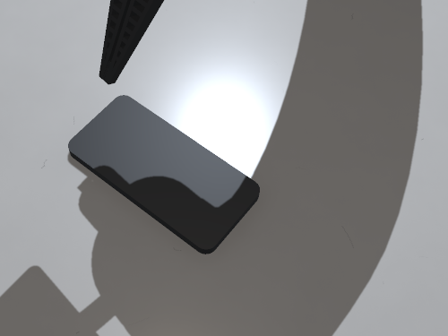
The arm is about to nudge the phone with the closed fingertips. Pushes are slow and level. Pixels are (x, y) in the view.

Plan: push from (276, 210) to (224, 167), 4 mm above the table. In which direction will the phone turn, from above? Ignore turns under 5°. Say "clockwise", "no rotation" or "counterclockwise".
counterclockwise
